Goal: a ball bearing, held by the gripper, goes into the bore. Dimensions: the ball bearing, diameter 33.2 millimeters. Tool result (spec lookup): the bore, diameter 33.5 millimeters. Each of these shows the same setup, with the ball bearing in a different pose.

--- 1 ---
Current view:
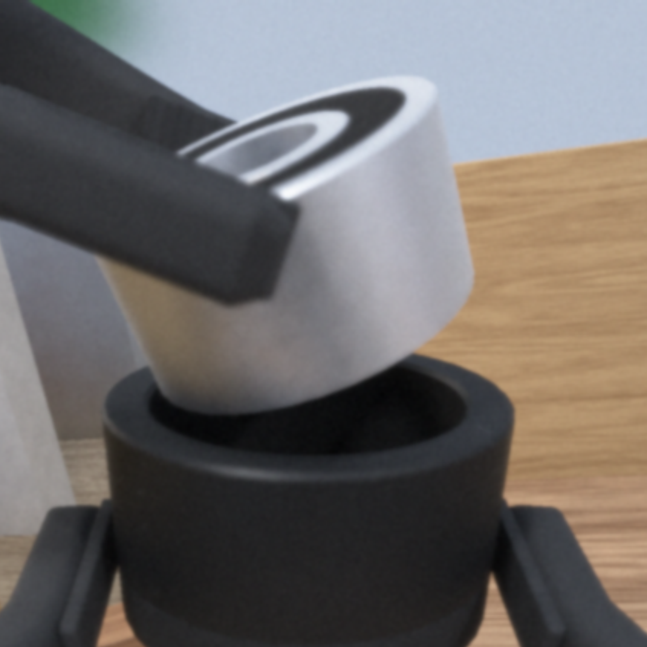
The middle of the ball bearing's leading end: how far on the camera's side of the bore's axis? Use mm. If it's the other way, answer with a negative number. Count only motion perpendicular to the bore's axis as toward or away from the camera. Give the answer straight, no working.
0
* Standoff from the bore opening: 8 mm

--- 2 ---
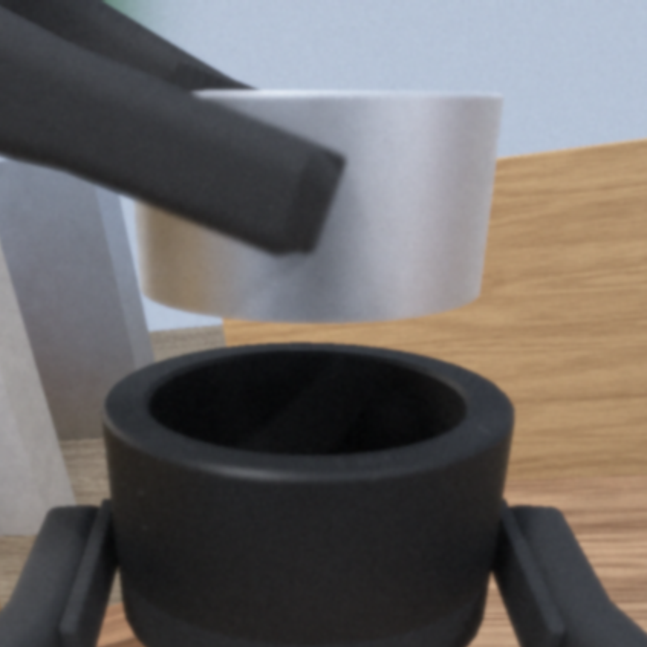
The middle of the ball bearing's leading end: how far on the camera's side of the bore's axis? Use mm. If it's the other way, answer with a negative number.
0
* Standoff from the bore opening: 11 mm

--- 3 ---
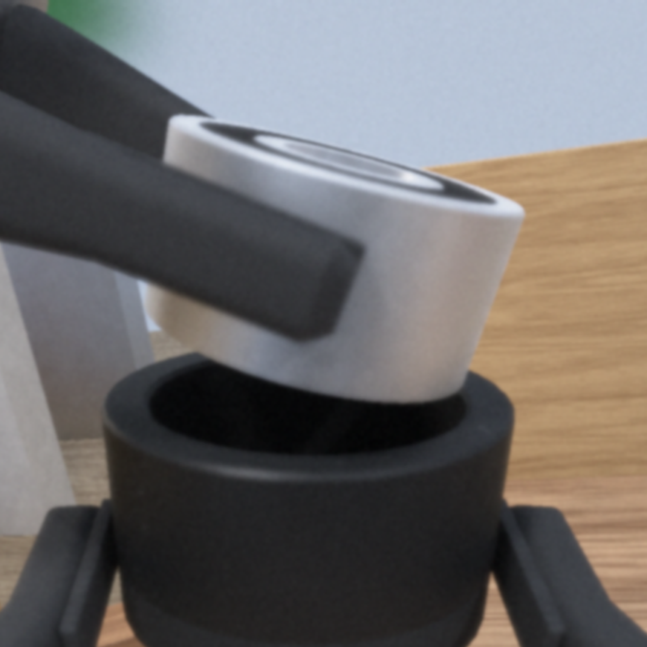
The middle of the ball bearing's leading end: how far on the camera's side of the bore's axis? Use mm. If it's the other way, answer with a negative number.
0
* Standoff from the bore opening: 6 mm

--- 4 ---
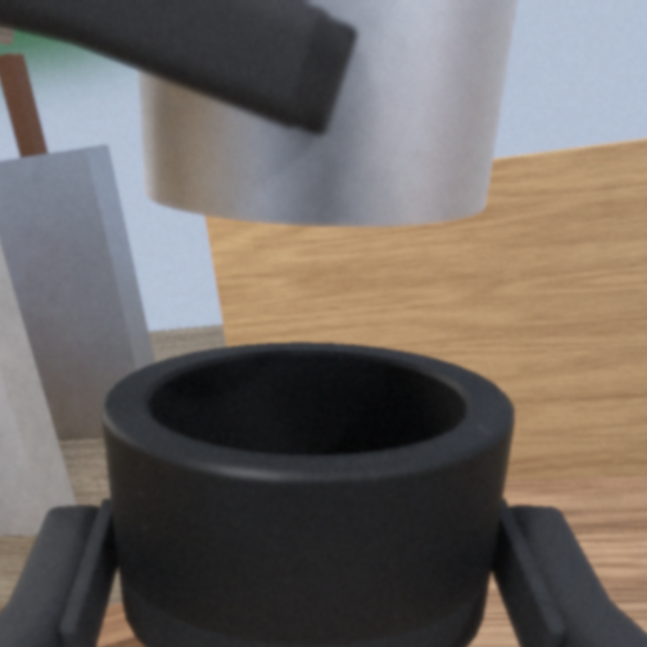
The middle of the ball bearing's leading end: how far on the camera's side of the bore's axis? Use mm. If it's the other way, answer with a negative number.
-4
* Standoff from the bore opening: 19 mm

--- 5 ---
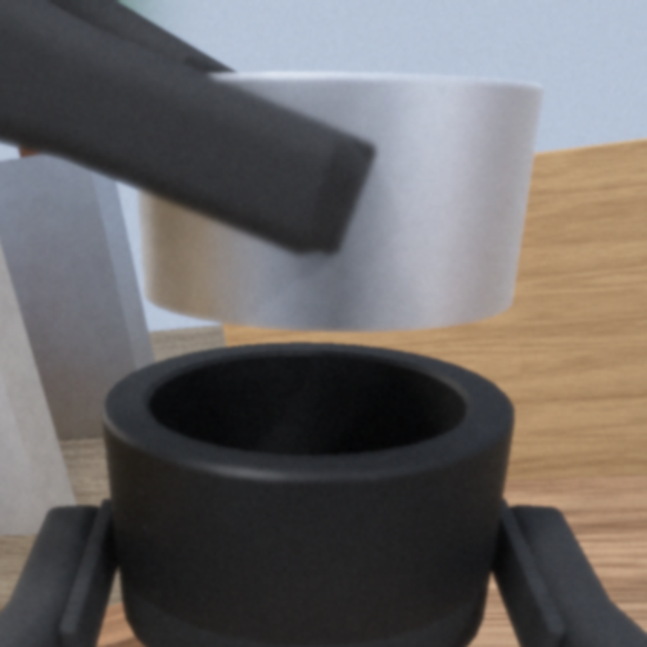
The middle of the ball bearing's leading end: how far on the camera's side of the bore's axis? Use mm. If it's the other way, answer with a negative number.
+6
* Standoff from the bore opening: 12 mm

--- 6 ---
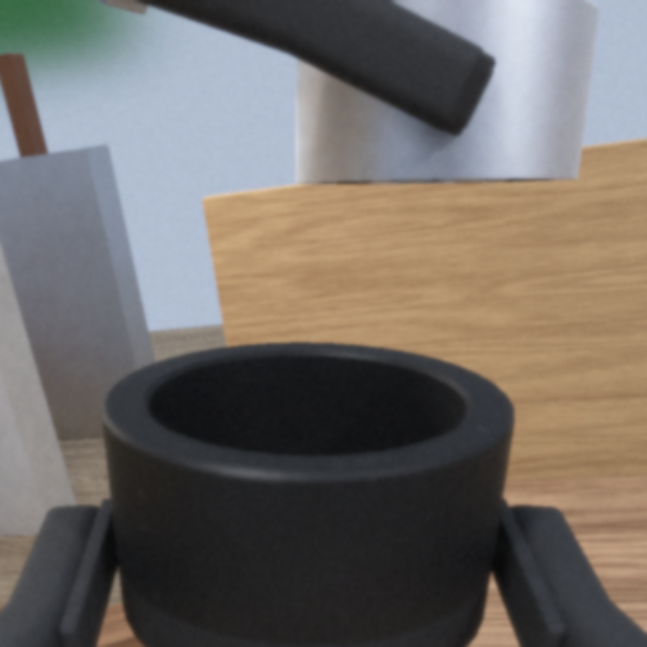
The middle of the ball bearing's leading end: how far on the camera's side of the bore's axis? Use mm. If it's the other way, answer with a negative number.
-26
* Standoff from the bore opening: 19 mm

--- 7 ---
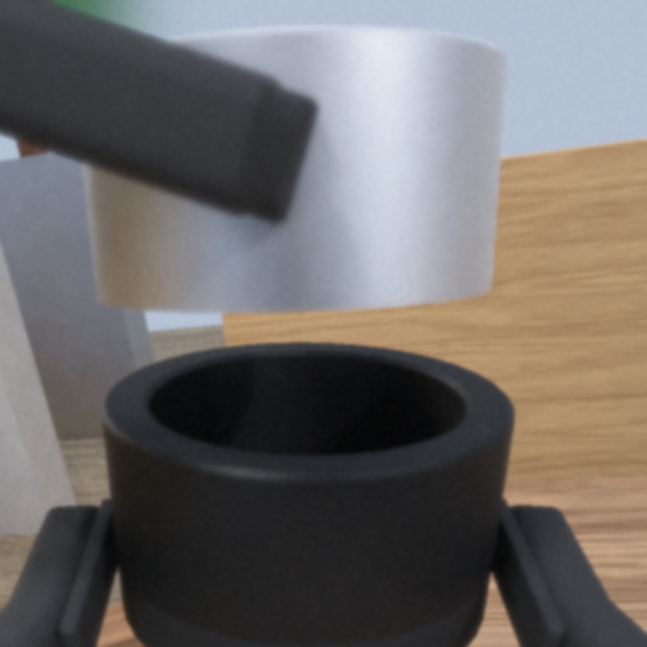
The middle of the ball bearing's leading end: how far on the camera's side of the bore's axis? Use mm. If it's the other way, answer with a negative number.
+11
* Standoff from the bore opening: 13 mm
